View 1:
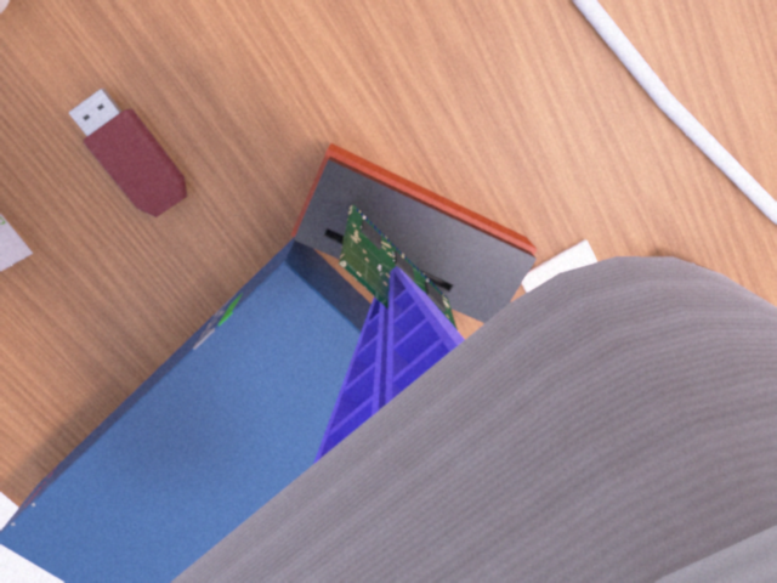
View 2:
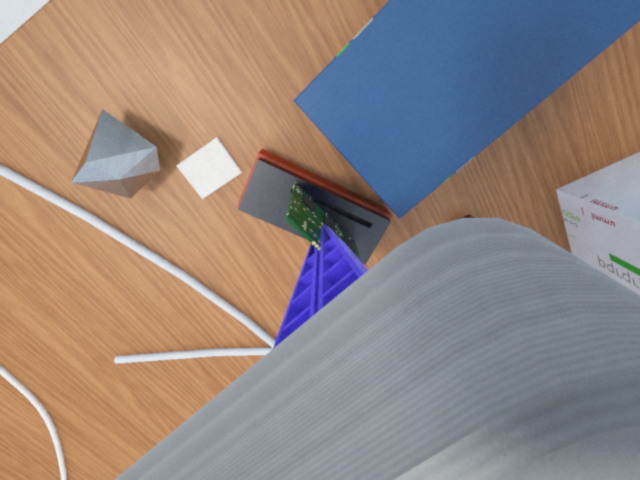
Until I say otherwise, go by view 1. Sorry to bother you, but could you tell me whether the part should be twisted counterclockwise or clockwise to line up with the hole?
Counterclockwise

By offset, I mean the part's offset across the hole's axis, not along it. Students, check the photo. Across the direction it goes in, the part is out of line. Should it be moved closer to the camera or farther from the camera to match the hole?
Farther

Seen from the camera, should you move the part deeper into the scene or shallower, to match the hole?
Deeper

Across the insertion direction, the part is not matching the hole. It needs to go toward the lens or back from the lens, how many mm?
Back from the lens, 3 mm.

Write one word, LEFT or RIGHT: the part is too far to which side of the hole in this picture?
RIGHT

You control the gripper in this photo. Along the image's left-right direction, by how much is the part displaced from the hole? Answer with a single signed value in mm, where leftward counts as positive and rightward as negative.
-4 mm

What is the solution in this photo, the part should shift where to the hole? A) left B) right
A
